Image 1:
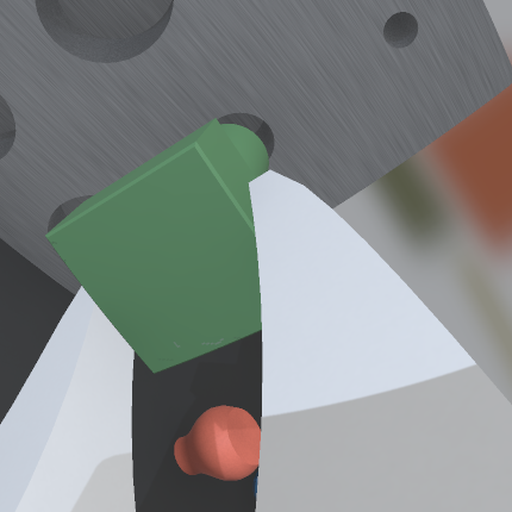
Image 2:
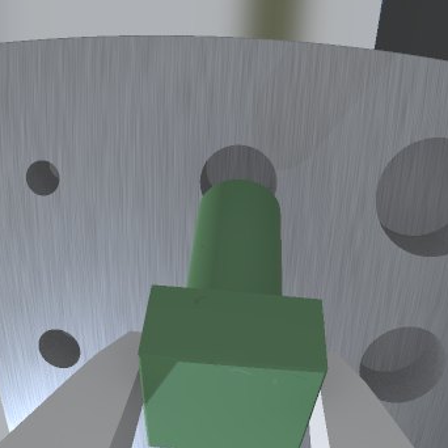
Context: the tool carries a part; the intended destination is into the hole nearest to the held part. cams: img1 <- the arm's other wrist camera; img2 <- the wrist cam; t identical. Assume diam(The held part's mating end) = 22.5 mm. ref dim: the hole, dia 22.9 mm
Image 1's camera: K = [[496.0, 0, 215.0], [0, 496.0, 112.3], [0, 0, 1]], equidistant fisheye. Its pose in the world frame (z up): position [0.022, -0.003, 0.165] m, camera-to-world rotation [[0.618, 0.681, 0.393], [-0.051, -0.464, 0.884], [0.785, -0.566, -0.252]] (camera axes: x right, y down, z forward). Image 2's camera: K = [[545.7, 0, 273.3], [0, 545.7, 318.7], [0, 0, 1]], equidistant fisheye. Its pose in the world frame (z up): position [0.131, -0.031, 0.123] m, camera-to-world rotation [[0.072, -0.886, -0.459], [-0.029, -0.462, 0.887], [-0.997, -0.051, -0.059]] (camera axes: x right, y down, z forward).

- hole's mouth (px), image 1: (238, 145)
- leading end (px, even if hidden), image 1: (230, 160)
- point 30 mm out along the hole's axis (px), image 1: (248, 205)
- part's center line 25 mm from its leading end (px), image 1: (214, 190)
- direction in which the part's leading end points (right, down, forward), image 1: [0.17, -0.20, 0.97]
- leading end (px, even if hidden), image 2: (239, 208)
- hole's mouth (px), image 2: (238, 182)
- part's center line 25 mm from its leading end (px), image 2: (235, 270)
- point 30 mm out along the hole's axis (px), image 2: (234, 210)
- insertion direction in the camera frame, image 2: [-0.03, -0.46, 0.89]
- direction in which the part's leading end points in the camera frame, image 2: [-0.01, -0.74, 0.67]
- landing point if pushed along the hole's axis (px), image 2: (241, 197)
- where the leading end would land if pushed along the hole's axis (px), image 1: (226, 137)
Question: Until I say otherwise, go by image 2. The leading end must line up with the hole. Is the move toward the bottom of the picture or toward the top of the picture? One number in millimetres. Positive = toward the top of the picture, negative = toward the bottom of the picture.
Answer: +4.5
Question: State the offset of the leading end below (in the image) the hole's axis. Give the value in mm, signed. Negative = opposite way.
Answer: +4.5
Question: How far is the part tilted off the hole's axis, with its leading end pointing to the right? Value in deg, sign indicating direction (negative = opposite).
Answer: +1
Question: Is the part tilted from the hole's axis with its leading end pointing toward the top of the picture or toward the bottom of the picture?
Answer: up
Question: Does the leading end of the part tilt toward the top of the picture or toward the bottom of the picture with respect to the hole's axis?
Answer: up
